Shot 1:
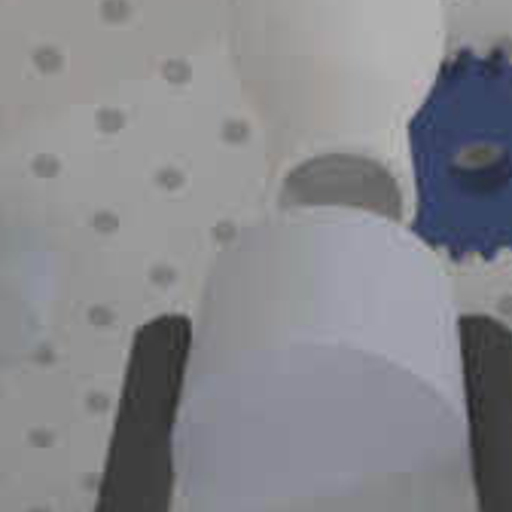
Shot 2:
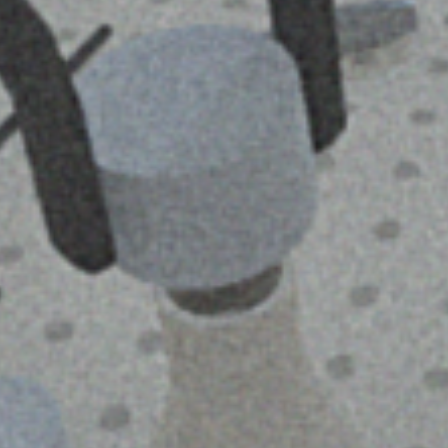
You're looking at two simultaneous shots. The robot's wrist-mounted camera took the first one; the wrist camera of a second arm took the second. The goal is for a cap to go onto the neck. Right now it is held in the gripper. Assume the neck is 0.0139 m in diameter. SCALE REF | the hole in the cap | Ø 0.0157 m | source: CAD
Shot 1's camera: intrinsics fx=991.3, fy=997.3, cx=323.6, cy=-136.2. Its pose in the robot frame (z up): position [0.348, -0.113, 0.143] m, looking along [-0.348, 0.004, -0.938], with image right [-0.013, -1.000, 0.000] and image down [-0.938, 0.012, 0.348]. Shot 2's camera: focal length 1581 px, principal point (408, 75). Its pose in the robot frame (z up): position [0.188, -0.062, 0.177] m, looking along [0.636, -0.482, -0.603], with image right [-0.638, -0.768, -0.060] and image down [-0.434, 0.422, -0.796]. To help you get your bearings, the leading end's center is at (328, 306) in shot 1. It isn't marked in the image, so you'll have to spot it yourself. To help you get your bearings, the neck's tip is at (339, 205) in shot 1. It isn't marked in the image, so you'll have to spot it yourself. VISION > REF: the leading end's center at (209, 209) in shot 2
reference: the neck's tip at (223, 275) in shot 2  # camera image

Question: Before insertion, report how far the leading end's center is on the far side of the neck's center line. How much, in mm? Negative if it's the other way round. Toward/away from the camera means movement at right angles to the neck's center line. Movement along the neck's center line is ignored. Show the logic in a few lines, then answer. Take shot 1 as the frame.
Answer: Shot 1: leading end at (328, 306), neck at (339, 205)
Shot 2: leading end at (209, 209), neck at (223, 275)
Let g be the gap along the axis, d the offset away from shot 1's camera, and s the offset to the right in shot 1
s ≈ -1.0 mm
In shot 1 it looks 7.6 mm out along the axis: 0.63 g + 0.77 d + 0.01 s = 7.6
In shot 2 it looks 6.1 mm out along the axis: 0.73 g - 0.61 d + 0.32 s = 6.1
Solving: g = 10.1 mm, d = 1.6 mm
Answer: 1.6

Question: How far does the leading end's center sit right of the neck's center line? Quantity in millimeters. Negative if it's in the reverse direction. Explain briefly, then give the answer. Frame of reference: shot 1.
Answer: Leading end at (328, 306), neck at (339, 205)
Gap along the axis ≈ 10.2 mm
Pushed straight on, it lands at (328, 219)
Its miss has a component of 11.5 px left
Scale that way ≈ 11.07 px/mm
Offset = 11.5 / 11.07 = 1.0 mm
Answer: -1.0

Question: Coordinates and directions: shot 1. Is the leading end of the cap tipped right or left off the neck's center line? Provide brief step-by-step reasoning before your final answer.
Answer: Leading end at (328, 306)
10 mm back along its center line: (322, 413)
If it were straight, that would be at (329, 413)
The difference has a component of 6.8 px left
At about 13.98 px/mm, that's 6.8 / 13.98 = 0.5 mm
Its tail end leans asin(0.5 / 10) = 3° that way, so its leading end points right
Answer: Right
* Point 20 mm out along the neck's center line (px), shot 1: (343, 394)
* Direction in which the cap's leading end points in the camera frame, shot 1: [0.05, -0.35, 0.94]
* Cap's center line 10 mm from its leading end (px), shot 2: (189, 127)
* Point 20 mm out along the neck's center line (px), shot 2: (194, 114)
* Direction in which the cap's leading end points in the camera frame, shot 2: [0.10, 0.77, 0.63]
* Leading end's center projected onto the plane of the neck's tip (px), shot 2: (223, 289)
